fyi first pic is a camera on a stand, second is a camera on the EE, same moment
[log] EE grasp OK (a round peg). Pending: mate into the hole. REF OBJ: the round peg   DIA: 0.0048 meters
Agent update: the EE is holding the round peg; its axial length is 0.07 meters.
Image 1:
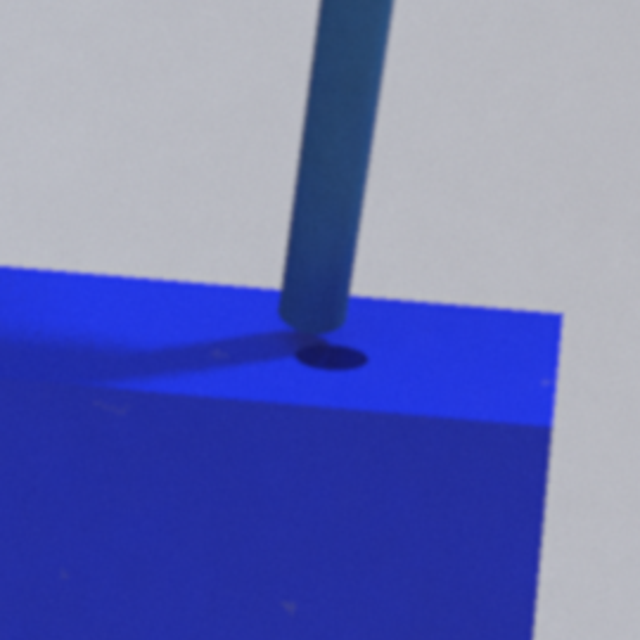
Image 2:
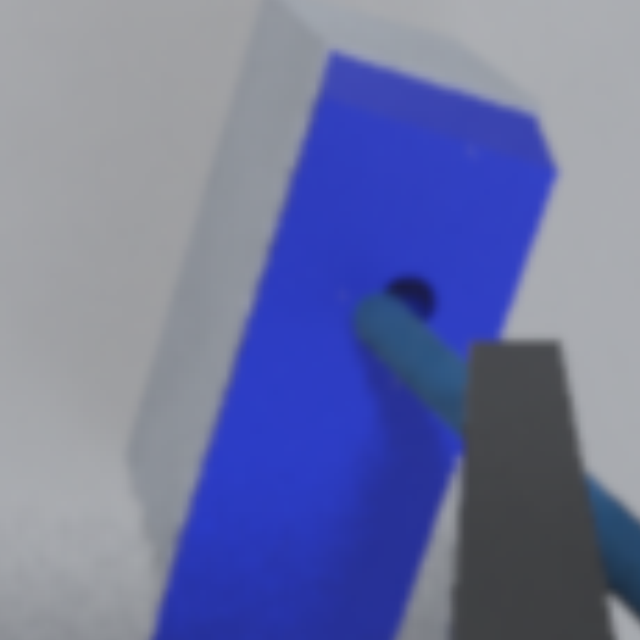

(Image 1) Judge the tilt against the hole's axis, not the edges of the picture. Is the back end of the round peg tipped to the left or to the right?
right

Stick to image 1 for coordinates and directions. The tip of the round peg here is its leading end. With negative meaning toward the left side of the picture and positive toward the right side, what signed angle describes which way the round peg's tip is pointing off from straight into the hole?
-4.0°

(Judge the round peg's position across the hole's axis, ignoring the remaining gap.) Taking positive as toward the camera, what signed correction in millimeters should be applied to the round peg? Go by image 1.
+2.5 mm

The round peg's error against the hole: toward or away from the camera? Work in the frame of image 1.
Away

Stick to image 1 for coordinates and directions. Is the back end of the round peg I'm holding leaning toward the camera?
Yes.

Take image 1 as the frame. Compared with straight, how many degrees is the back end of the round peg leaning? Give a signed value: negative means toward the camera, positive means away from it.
-15.4°

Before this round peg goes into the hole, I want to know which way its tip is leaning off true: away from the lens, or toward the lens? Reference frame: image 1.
Away from the lens

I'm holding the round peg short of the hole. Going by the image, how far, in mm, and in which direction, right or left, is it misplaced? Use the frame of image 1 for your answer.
1.5 mm, left

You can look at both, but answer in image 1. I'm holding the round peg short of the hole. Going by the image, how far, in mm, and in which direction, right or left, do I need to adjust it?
1.5 mm, right

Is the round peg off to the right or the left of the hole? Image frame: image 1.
It's off to the left.
